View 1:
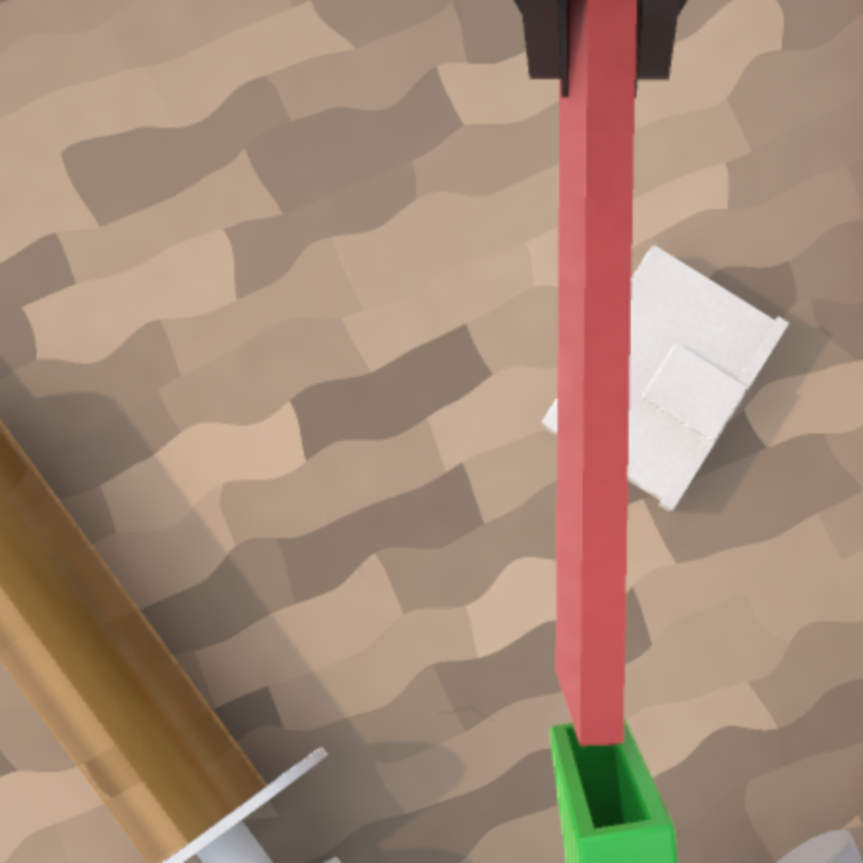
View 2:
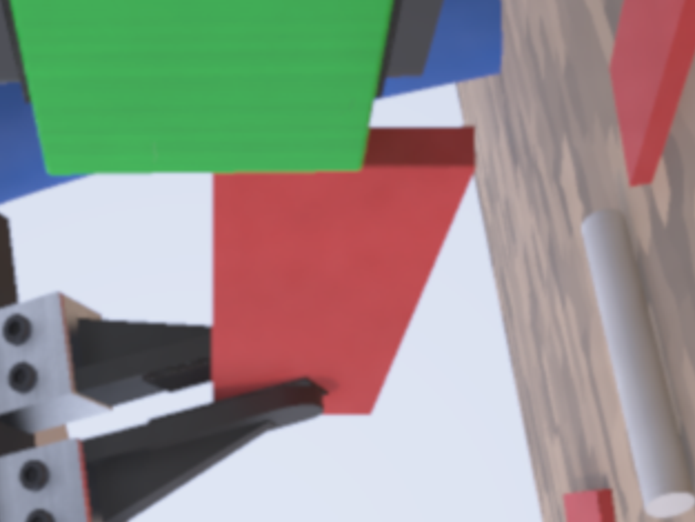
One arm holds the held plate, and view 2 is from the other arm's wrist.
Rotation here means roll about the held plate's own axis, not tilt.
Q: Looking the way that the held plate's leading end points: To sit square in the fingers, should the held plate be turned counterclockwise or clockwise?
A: clockwise
